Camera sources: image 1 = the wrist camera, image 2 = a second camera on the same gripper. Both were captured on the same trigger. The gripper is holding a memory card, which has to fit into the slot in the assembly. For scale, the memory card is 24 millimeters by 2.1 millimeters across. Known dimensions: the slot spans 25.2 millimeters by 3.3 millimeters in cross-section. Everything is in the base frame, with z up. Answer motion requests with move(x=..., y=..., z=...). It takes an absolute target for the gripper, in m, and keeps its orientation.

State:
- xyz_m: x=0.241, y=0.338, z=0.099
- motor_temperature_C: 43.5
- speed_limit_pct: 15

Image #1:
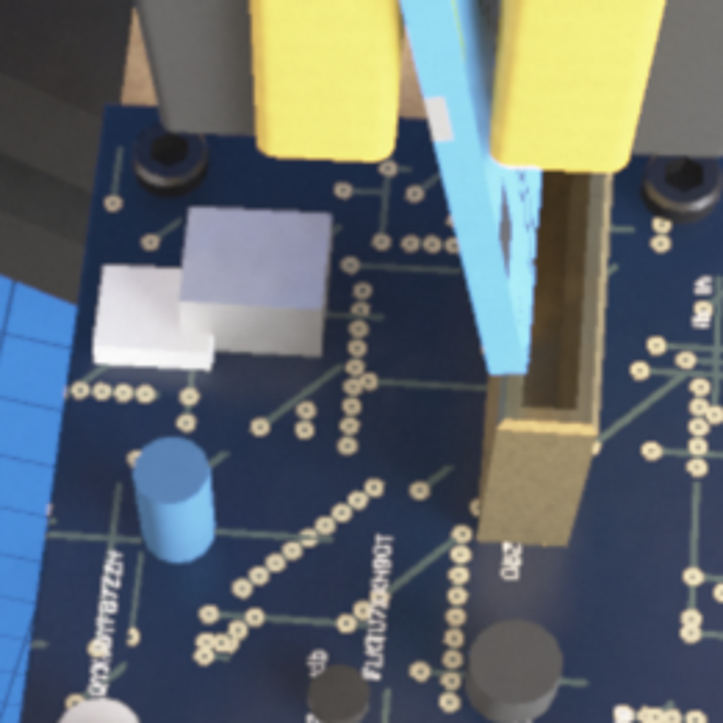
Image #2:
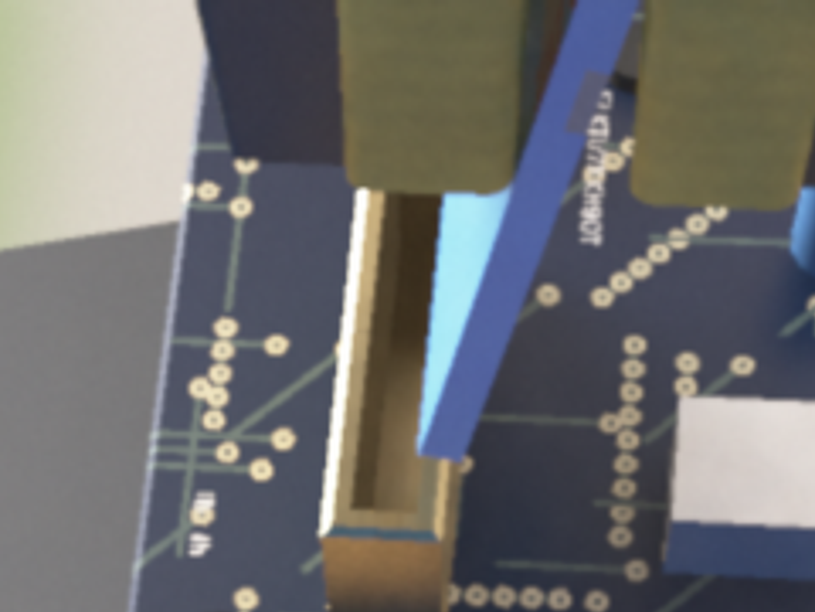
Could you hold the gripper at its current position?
move(x=0.241, y=0.338, z=0.099)
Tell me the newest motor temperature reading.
43.5 C
